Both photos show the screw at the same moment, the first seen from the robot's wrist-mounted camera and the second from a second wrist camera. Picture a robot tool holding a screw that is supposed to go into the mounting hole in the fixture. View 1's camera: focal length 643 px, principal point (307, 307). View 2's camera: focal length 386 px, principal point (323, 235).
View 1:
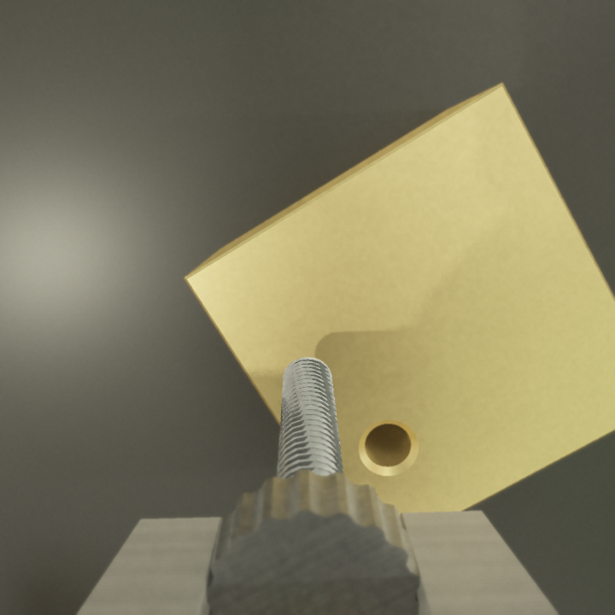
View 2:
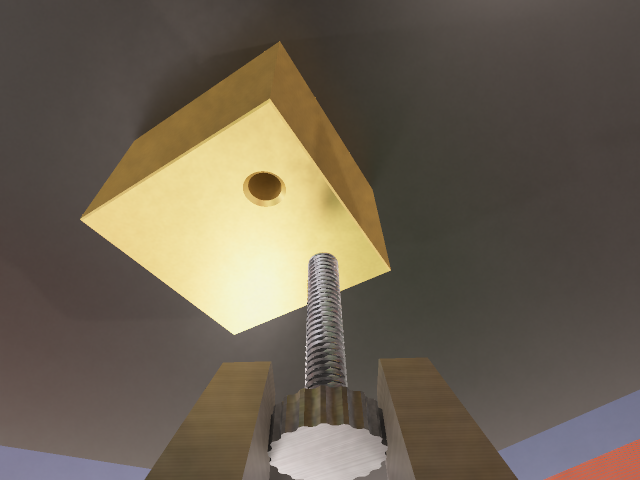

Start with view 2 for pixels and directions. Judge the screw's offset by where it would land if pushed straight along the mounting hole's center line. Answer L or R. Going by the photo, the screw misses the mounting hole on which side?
R

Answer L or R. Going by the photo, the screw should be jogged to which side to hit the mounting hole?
L

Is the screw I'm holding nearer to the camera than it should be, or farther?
It's farther than it should be.

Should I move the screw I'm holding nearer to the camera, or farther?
I should move it nearer.

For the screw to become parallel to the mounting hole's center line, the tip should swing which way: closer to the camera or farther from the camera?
closer

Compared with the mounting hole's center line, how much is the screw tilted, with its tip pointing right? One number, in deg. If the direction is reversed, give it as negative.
2

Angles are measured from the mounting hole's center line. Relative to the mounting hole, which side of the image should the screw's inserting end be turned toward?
Left

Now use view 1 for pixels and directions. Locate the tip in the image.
(307, 378)

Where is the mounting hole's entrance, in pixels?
(388, 448)

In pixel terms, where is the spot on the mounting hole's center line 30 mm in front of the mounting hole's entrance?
(427, 589)

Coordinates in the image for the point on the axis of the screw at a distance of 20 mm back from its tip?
(309, 470)

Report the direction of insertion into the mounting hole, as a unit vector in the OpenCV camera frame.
[0.01, -0.20, 0.98]

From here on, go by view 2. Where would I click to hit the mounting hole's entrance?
(264, 189)

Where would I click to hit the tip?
(323, 263)

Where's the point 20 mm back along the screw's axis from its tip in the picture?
(325, 346)

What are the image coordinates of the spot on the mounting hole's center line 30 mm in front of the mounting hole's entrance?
(246, 322)

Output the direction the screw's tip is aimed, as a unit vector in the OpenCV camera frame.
[-0.02, -0.58, 0.82]

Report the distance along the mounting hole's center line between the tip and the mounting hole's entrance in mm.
7.7 mm

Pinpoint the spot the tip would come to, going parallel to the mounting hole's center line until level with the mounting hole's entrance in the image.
(321, 237)

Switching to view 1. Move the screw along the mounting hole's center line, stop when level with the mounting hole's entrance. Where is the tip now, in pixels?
(308, 360)
